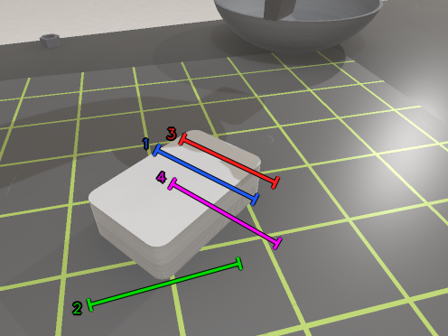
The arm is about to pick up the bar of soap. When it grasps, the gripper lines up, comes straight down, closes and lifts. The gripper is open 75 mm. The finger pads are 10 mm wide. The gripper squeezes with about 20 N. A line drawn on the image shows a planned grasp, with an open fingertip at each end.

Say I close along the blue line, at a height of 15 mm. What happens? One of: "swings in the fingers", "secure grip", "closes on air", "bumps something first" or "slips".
secure grip
